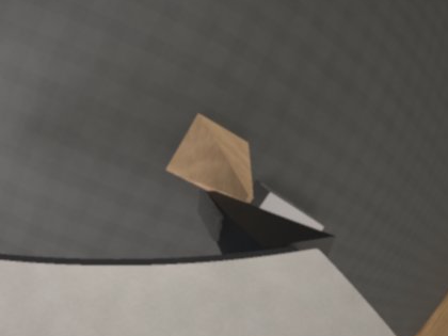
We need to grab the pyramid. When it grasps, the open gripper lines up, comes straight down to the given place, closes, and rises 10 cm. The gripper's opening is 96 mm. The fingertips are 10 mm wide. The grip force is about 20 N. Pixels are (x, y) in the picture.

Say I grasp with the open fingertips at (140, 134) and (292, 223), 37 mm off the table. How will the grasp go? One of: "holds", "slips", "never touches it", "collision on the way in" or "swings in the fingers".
holds
